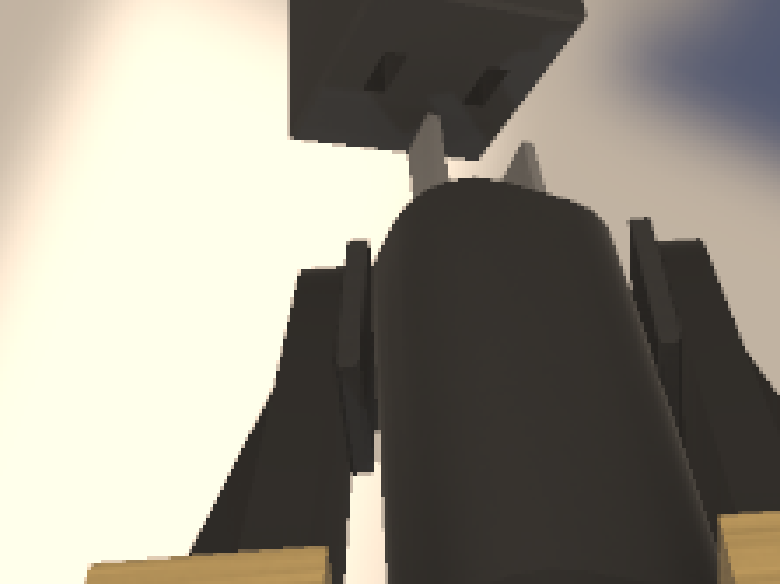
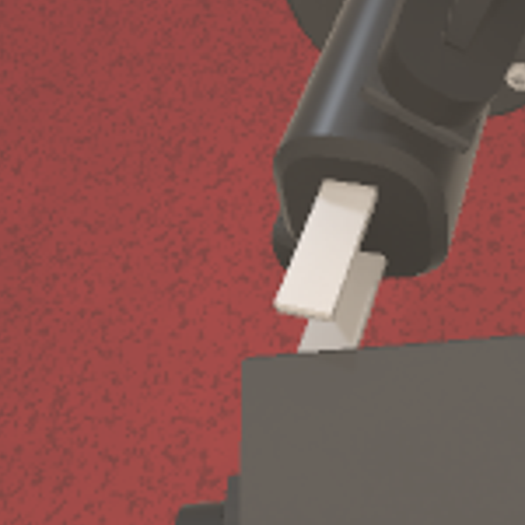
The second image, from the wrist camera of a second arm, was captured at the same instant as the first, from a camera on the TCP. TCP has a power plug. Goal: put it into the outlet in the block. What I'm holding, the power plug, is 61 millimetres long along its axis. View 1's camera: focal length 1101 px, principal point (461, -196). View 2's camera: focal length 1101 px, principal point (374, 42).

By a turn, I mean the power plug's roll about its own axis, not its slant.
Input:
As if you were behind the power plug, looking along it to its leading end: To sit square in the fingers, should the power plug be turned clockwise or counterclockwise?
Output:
counterclockwise

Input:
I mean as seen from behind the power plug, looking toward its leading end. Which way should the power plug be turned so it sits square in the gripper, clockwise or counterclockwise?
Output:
counterclockwise

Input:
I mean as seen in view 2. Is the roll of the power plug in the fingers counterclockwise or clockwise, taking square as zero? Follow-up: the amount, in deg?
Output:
28 degrees counterclockwise
